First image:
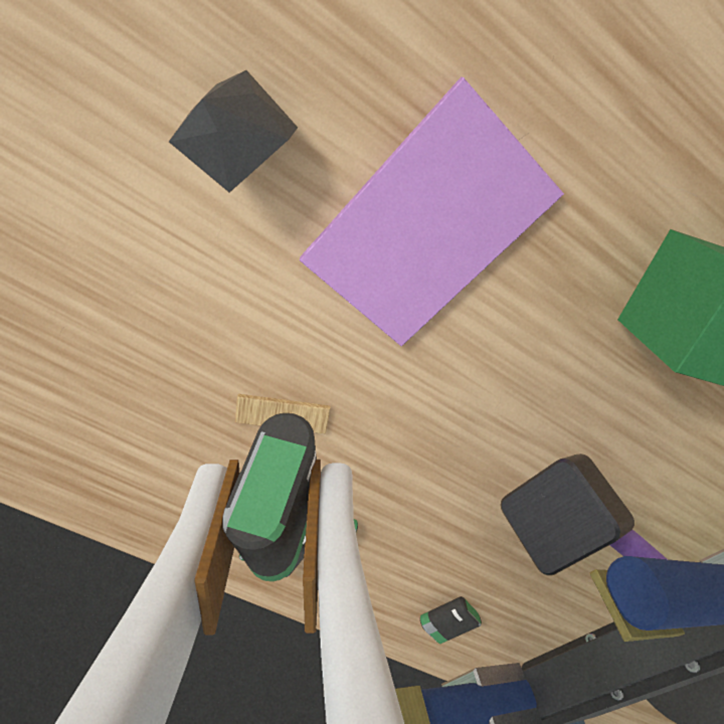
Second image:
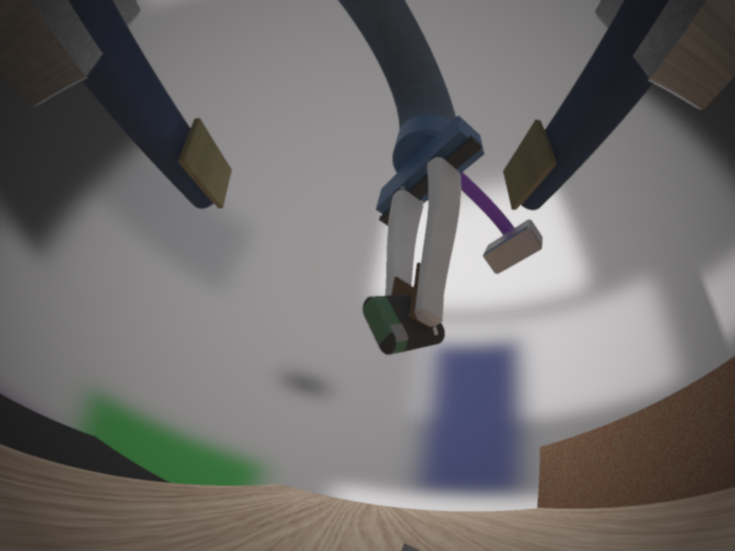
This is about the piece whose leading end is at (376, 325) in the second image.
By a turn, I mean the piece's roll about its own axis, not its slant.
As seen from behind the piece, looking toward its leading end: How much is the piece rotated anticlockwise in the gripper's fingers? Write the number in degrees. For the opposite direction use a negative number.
-17
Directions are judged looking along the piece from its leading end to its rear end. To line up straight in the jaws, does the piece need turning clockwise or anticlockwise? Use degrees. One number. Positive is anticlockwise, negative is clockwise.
-17
